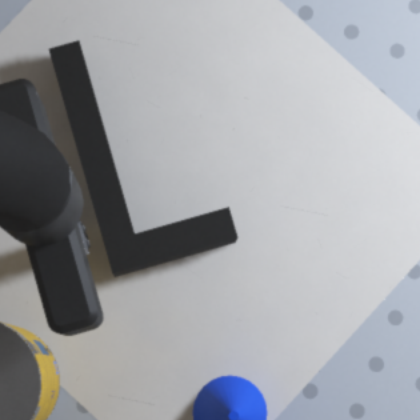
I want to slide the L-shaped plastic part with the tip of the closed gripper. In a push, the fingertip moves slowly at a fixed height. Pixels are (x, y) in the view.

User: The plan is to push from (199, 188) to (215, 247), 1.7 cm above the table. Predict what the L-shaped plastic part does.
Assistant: It slides, and turns clockwise by about 15° (seen from above).
